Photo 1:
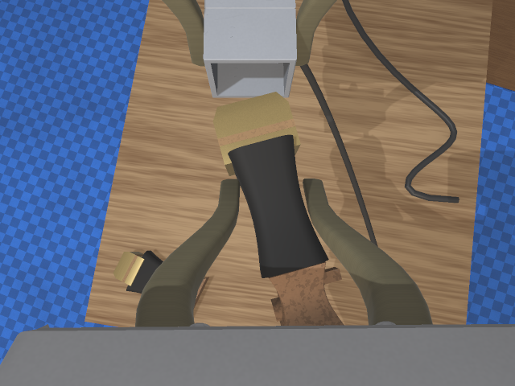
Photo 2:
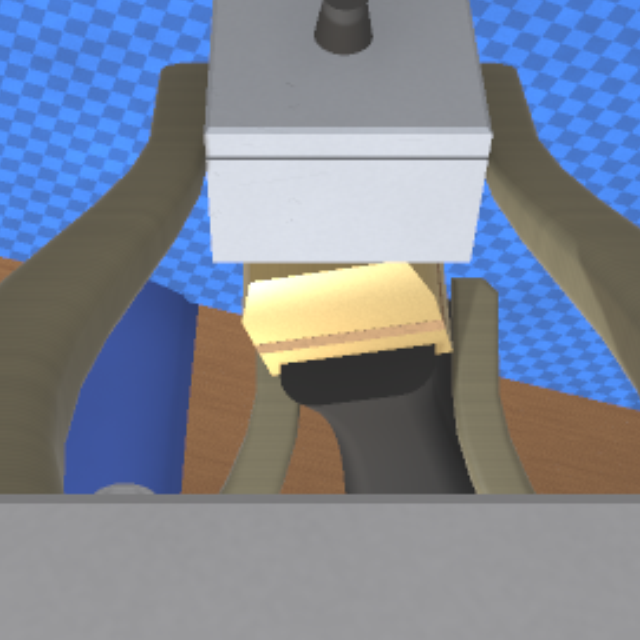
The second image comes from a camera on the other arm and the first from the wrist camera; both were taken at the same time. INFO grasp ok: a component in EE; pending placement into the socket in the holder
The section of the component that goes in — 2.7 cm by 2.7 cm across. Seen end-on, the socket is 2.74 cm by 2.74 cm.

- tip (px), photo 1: [247, 108]
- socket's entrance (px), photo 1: [250, 80]
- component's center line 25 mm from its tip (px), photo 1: [264, 171]
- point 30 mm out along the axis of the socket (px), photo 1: [250, 157]
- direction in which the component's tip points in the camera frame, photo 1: [-0.27, -0.96, 0.10]
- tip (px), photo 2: [325, 206]
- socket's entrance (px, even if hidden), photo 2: [337, 169]
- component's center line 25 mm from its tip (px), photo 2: [362, 298]
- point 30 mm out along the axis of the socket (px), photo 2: [330, 303]
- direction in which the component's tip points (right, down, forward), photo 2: [-0.26, -0.64, -0.72]
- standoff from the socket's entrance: 10 mm
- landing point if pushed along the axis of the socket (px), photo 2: [326, 157]
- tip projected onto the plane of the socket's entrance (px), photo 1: [247, 83]

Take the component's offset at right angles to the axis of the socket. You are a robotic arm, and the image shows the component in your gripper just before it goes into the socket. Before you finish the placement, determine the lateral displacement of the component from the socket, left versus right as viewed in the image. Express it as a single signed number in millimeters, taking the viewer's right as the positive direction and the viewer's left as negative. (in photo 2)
-1 mm

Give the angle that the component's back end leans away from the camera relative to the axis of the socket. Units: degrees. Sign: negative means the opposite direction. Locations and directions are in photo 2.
5

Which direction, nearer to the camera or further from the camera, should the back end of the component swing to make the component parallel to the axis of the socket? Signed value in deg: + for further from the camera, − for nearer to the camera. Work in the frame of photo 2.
-5

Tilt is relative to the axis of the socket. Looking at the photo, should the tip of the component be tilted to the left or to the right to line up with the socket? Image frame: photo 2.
To the right.

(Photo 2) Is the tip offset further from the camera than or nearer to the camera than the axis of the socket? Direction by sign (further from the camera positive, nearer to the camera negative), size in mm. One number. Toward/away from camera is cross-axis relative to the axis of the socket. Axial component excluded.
2

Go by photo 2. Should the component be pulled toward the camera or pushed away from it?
pulled

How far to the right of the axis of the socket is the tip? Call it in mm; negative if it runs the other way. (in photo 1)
-1

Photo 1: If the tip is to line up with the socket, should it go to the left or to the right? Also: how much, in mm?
1 mm right

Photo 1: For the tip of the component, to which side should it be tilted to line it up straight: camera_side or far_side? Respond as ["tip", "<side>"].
["tip", "far_side"]

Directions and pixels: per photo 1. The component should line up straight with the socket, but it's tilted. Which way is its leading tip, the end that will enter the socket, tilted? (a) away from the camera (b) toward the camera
b
